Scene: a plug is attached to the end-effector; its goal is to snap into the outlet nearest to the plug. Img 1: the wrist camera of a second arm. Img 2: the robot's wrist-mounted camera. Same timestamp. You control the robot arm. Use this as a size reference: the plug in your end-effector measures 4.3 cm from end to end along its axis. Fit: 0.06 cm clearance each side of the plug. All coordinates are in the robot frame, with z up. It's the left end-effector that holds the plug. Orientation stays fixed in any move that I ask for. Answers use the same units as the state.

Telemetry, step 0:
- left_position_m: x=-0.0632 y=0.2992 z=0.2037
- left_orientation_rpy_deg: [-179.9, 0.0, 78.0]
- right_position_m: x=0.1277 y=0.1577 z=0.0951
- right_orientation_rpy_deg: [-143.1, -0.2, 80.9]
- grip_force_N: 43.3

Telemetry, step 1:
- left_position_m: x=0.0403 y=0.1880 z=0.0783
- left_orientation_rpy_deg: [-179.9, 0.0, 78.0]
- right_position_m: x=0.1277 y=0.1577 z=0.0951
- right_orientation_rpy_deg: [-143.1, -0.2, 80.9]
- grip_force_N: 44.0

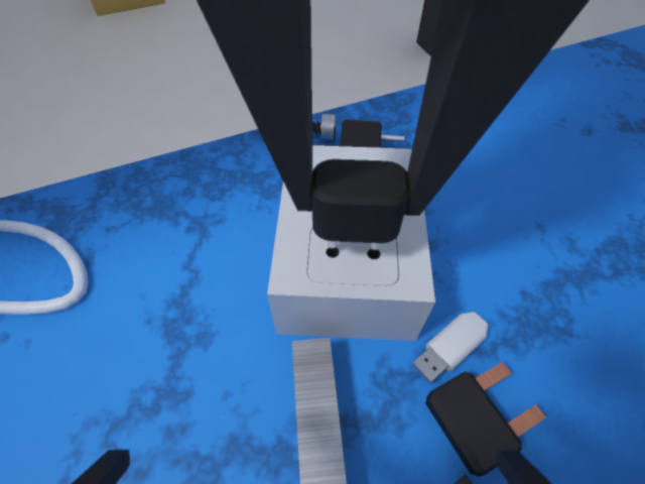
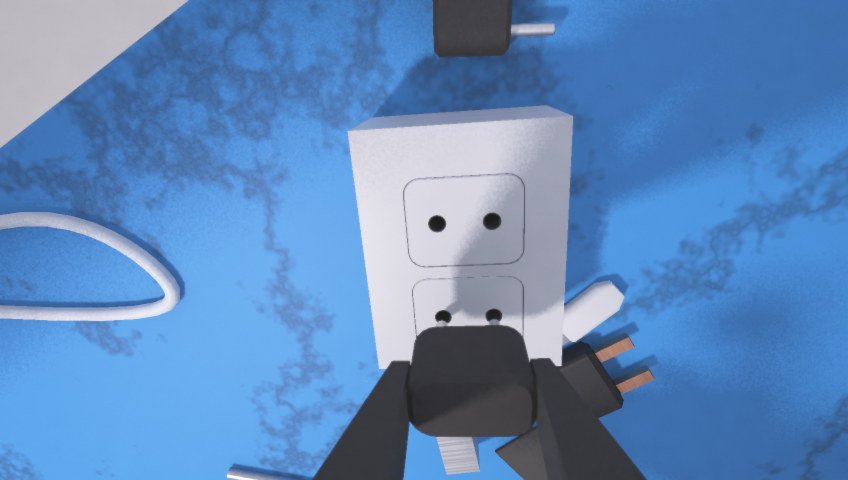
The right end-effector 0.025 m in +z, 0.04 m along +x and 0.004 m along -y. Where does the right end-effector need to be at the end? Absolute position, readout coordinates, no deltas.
x=0.1677 y=0.1537 z=0.1201

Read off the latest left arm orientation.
[-179.9, 0.0, 78.0]

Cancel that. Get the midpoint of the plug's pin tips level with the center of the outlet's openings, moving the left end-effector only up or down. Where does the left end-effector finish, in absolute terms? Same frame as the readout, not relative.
x=0.0403 y=0.1880 z=0.0725
